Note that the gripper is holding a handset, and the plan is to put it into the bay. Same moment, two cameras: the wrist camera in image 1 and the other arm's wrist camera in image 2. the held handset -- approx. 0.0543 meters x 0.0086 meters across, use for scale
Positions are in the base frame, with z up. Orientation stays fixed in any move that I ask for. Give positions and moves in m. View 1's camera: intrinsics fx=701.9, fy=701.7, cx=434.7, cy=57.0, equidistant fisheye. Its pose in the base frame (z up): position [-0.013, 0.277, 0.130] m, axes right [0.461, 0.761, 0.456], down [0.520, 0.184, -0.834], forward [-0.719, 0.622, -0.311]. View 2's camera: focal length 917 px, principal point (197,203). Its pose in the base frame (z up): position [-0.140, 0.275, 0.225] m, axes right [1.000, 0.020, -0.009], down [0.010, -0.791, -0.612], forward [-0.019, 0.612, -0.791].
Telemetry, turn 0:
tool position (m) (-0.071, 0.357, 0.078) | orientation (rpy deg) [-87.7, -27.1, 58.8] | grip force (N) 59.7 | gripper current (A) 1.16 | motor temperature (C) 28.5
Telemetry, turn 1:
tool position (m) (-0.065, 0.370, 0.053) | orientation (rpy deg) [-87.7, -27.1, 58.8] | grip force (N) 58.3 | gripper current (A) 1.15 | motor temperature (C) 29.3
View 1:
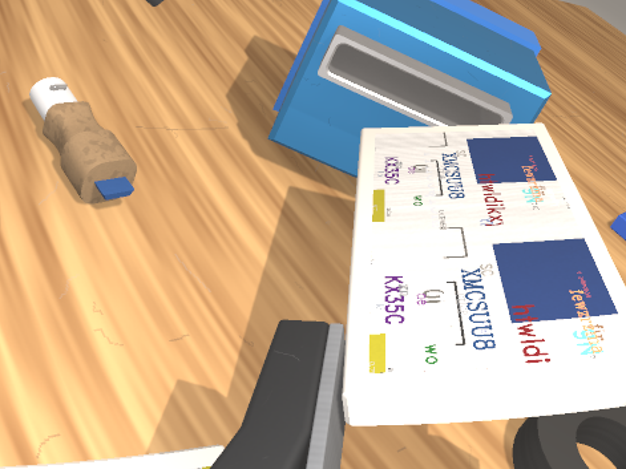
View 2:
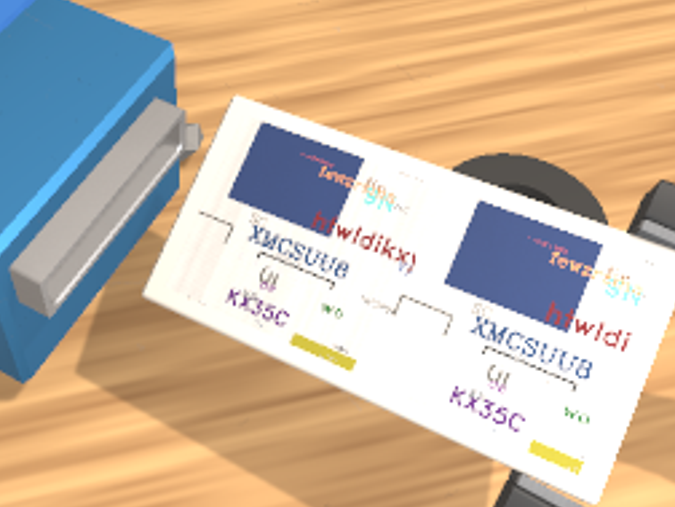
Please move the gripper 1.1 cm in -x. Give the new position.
(-0.076, 0.370, 0.053)
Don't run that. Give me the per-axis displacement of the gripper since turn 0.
(0.006, 0.013, -0.025)
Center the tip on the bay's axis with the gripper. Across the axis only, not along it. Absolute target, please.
(-0.072, 0.358, 0.056)
